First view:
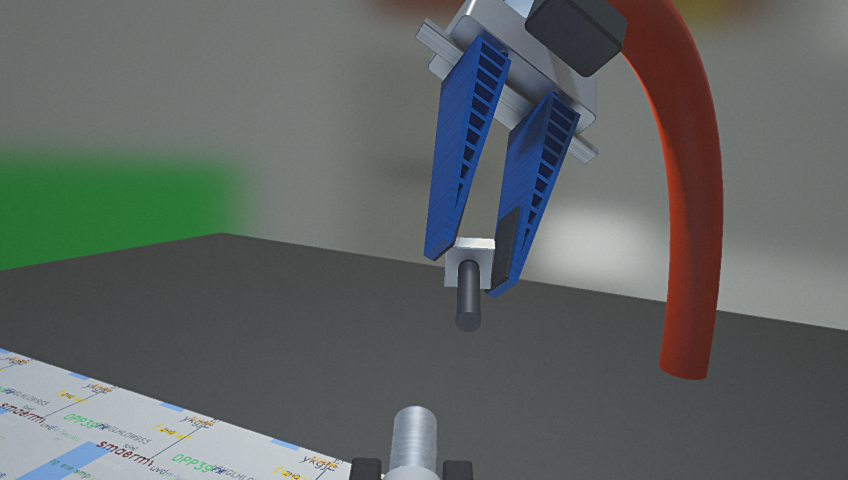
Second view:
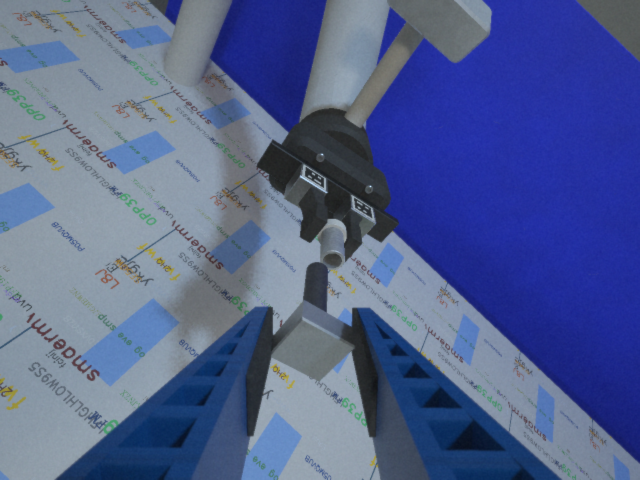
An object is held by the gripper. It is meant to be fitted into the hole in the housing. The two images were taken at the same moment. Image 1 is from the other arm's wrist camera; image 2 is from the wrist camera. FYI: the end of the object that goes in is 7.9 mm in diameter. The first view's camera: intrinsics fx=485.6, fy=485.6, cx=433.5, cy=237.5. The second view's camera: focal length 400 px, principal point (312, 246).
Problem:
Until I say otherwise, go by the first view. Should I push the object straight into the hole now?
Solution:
Not yet. Swing the object's back end 3° to the left and 2° further from the camera, pivoting on its leading end. Move the object 15 mm to the left and 10 mm further from the camera. Then push it straight in.
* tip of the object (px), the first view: (468, 322)
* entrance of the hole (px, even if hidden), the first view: (415, 420)
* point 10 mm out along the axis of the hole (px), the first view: (417, 393)
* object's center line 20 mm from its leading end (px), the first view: (468, 286)
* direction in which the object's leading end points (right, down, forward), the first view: [-0.07, 0.47, -0.88]
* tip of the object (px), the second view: (317, 271)
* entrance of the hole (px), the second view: (332, 260)
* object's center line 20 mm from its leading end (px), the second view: (314, 307)
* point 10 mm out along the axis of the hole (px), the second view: (332, 275)
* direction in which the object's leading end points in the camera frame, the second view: [0.05, -0.51, 0.86]
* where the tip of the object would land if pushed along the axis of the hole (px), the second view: (318, 227)
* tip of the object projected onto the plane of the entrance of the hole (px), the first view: (474, 391)
